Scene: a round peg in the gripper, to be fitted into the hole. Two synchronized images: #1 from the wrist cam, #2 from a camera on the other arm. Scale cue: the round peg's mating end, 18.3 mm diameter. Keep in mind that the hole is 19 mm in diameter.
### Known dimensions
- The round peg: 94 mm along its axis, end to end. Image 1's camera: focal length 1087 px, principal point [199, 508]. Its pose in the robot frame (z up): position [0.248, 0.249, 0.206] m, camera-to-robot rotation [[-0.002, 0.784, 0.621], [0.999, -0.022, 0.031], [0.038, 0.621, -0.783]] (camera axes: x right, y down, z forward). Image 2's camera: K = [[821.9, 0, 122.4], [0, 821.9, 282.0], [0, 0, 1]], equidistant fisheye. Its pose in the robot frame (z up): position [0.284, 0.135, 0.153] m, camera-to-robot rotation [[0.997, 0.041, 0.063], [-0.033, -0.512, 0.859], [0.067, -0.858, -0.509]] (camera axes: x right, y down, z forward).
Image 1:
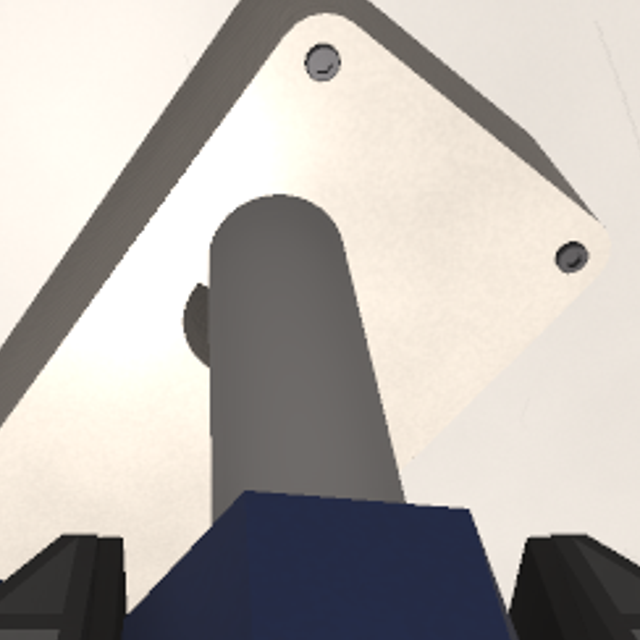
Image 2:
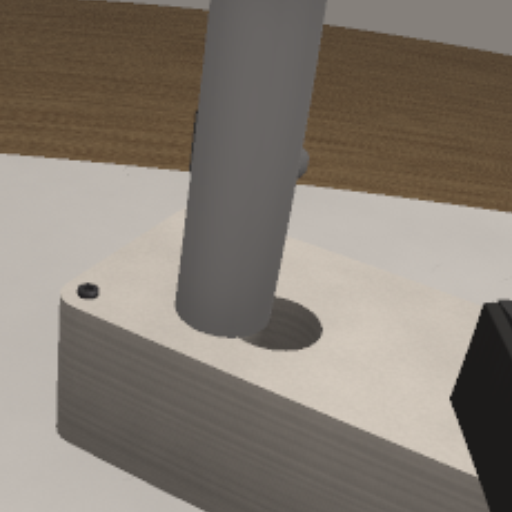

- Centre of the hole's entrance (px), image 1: [250, 321]

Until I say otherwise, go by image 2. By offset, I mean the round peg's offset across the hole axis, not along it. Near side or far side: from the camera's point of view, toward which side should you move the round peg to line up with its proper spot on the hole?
Near side
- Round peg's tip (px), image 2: [222, 309]
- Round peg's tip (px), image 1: [276, 260]
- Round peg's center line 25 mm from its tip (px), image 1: [288, 355]

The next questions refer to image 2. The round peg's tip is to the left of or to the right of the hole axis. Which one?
Left
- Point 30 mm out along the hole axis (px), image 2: [300, 175]
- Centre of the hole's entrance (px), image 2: [273, 321]
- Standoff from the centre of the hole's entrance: 0 mm
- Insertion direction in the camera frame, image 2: [-0.07, 0.86, 0.51]
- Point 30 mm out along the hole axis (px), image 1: [269, 444]
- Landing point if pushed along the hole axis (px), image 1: [275, 258]
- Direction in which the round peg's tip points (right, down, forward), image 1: [0.00, -0.62, 0.78]

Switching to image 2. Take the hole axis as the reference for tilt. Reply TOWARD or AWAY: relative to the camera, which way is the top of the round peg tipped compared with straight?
TOWARD
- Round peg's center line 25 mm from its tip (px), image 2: [241, 190]
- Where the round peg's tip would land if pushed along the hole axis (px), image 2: [222, 311]

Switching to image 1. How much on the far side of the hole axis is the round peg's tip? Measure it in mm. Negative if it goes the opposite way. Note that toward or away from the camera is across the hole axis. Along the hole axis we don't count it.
-9

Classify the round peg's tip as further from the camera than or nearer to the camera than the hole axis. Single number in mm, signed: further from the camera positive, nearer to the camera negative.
-9
